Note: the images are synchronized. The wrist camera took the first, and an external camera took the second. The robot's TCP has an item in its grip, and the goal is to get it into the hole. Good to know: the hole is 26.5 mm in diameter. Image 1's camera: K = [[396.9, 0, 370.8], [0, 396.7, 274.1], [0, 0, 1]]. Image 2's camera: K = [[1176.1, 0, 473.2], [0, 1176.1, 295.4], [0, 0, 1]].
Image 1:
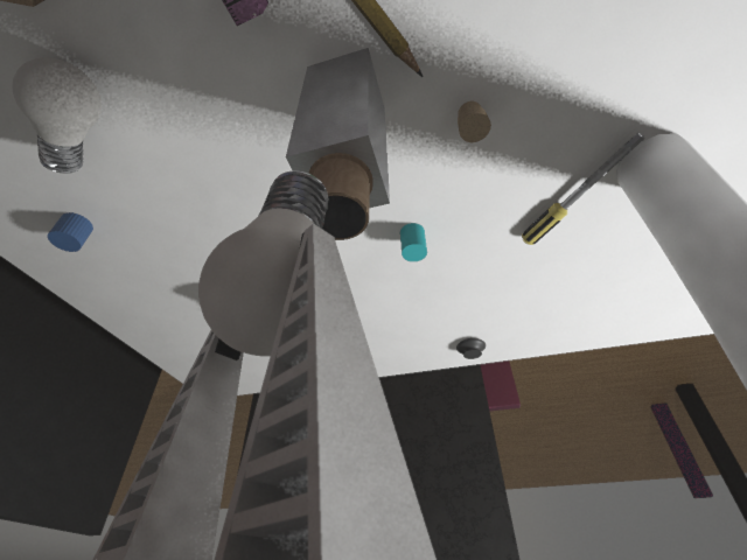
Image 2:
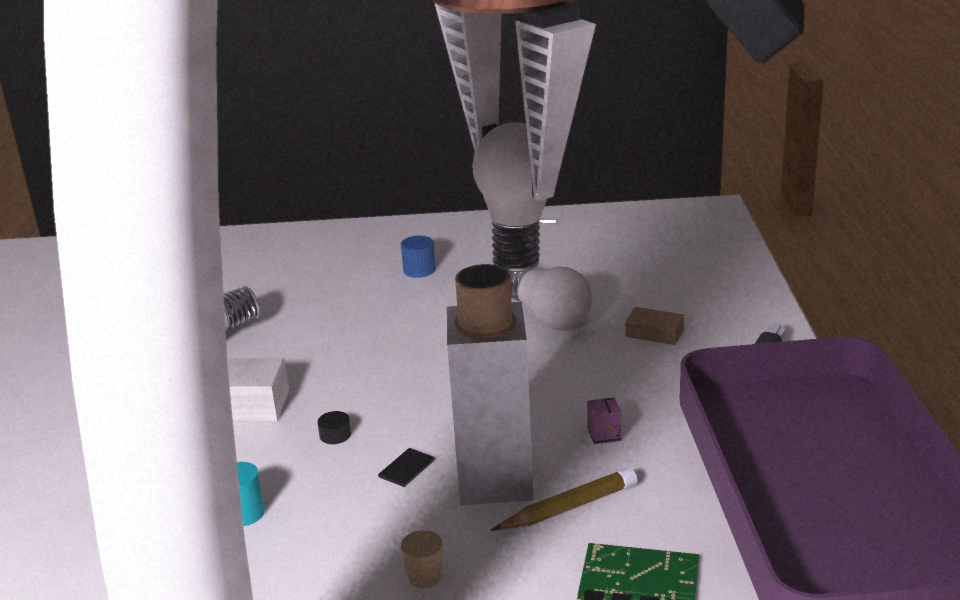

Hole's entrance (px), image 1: (337, 218)
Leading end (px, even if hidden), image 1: (300, 194)
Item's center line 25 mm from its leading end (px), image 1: (287, 232)
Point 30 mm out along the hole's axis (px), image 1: (334, 266)
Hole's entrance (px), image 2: (482, 276)
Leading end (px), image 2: (516, 263)
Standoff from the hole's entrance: 1.2 mm
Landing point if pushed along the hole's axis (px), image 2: (516, 264)
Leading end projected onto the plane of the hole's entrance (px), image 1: (300, 192)
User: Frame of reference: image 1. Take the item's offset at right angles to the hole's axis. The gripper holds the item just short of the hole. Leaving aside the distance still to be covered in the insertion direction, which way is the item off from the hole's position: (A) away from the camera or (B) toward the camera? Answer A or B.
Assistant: B
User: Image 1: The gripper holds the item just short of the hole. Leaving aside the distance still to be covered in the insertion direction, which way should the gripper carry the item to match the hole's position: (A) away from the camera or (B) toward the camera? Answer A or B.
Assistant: A
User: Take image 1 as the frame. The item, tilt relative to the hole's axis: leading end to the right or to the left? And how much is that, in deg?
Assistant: 5° right
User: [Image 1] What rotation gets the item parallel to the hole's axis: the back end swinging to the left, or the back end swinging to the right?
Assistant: Right
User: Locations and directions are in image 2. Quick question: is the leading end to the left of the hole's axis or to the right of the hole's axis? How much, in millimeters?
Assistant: 18.2 mm right
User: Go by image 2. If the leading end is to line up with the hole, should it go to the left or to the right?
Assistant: Left
